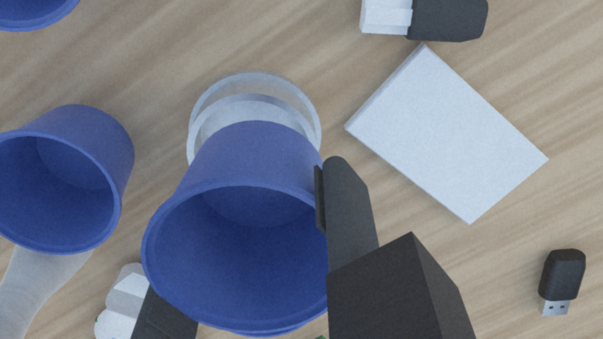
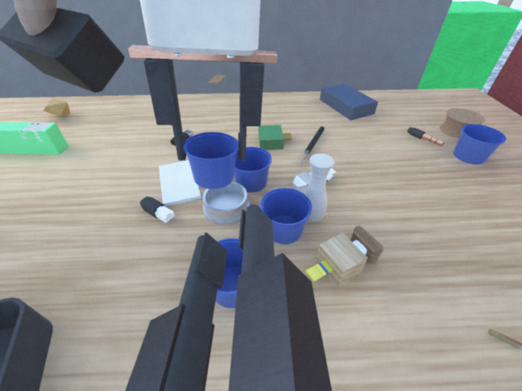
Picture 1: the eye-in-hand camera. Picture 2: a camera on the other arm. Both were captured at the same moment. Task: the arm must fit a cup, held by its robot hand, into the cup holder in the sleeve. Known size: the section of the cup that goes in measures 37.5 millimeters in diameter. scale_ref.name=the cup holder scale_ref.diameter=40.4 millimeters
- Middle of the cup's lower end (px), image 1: [259, 178]
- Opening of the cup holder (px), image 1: [252, 155]
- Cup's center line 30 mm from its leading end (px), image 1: [249, 252]
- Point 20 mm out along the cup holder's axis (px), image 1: [248, 185]
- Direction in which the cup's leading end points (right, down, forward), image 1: [0.00, -0.56, 0.83]
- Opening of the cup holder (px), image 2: [224, 195]
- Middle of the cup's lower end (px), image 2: [213, 176]
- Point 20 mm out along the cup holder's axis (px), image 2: [223, 180]
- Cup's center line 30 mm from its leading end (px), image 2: [211, 149]
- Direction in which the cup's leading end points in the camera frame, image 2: [-0.06, 0.76, 0.65]
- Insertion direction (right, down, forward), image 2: [0.00, 0.72, 0.69]
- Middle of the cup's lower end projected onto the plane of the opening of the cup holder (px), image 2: [217, 198]
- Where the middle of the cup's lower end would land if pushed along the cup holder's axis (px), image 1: [264, 135]

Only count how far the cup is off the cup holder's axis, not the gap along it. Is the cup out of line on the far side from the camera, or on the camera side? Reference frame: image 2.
On the camera side, 2.5 mm.

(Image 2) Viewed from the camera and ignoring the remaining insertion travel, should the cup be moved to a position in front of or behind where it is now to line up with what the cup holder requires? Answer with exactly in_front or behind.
behind

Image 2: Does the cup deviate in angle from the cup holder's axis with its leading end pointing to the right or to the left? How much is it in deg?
Left, 4 deg

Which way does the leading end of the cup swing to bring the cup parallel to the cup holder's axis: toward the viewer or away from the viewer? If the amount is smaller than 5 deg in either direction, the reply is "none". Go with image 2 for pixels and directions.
none

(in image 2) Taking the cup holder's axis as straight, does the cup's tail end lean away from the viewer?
Yes

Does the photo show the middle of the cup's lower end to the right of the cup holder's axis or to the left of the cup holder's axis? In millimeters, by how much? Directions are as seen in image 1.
Right, 3.0 mm

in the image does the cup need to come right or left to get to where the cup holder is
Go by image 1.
left
